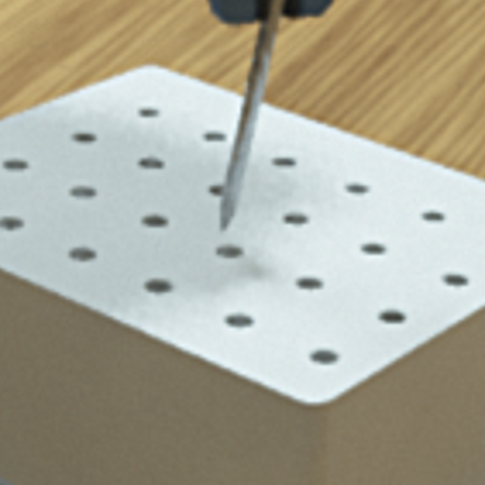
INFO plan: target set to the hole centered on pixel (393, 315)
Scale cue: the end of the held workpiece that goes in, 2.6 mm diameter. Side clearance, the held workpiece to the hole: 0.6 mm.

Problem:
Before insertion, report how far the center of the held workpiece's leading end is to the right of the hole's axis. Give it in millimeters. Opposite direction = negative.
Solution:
-23.7
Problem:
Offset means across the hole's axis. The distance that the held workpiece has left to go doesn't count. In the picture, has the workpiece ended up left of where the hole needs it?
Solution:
Yes
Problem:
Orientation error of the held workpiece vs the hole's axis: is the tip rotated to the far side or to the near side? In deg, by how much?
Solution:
far side, 5°
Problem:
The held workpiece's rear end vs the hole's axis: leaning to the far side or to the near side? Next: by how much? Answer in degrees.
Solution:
near side, 5°
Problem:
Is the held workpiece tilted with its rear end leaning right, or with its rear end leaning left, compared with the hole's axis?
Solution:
right
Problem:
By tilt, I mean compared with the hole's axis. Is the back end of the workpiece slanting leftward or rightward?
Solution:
It slants rightward.
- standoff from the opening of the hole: 4.0 mm
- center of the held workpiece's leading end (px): [222, 232]
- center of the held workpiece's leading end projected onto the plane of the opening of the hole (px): [221, 259]
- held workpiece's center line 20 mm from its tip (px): [250, 106]
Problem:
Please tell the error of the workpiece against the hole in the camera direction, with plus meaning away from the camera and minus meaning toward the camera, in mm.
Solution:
+15.2 mm
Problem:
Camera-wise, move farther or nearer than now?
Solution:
Nearer
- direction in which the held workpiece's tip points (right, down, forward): [-0.24, 0.92, 0.31]
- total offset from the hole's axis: 28.2 mm
